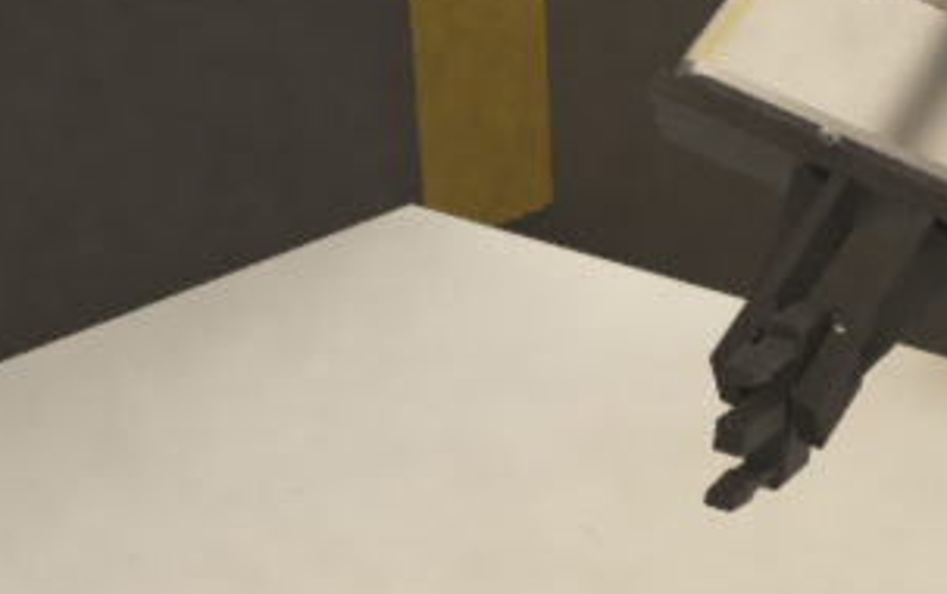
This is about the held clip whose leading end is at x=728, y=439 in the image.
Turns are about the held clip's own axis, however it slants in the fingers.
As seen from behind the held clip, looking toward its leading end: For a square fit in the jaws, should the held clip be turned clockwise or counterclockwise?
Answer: counterclockwise

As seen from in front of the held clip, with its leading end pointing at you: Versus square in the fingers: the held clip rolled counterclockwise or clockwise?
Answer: counterclockwise

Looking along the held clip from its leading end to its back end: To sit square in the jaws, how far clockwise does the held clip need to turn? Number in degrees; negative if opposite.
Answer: 9
